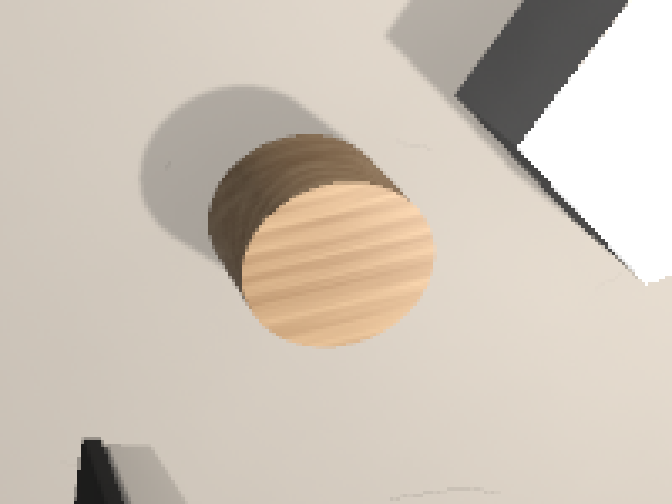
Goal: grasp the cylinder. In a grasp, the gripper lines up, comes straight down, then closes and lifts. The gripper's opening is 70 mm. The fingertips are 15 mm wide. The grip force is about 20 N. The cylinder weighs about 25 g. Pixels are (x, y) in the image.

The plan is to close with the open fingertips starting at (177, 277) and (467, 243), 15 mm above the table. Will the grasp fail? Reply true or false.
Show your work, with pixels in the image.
Way in: clear.
The fingers overlap it by 12 mm from their tips.
Width at the pads: 44 mm
Once gripped, the pads press on it head-on.
Weight: about 25 g
Center of mass: (316, 239), 5 mm horizontally from the middle of where it's gripped
The pads can hold that.
Answer: false
